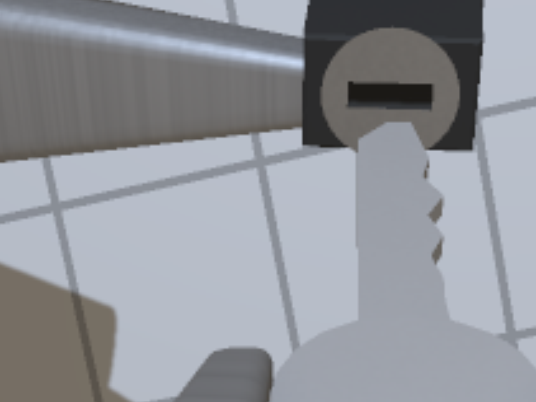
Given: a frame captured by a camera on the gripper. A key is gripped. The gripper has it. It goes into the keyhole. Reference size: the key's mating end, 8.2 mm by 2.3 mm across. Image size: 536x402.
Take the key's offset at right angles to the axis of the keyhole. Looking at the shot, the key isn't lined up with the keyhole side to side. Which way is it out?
Right
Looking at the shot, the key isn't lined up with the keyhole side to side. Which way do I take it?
Left
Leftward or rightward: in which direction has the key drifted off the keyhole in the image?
Rightward
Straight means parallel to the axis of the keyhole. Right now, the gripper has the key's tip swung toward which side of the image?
Left
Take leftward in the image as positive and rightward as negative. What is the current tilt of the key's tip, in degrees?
3°
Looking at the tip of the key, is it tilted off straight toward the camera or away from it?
Toward
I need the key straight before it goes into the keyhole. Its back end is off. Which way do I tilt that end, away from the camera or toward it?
Toward the camera.
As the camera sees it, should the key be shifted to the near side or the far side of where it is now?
the near side
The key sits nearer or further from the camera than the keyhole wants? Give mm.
Further, 1.2 mm.
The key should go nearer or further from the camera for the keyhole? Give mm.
Nearer, 1.2 mm.
